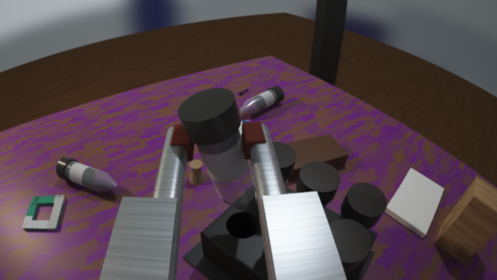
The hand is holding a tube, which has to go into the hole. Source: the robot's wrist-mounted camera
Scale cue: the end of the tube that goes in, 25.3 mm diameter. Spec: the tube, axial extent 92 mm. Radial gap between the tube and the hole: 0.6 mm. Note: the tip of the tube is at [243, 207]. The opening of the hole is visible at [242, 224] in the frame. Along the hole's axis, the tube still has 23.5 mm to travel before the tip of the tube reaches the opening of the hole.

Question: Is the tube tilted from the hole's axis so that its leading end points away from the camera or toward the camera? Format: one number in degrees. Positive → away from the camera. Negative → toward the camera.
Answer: 3
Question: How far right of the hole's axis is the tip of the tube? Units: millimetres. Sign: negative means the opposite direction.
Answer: -0.4
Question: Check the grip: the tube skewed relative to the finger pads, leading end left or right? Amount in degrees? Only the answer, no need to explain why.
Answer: right, 14 degrees
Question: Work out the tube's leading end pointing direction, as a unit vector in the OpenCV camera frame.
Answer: [0.27, 0.80, 0.54]
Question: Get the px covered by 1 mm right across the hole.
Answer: 1.2
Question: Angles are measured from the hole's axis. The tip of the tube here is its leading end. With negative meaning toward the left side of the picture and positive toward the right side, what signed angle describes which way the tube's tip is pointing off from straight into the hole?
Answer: +14°
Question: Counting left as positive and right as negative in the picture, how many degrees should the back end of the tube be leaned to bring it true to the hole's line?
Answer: -14°
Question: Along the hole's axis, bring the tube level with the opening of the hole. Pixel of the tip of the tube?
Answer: [241, 224]
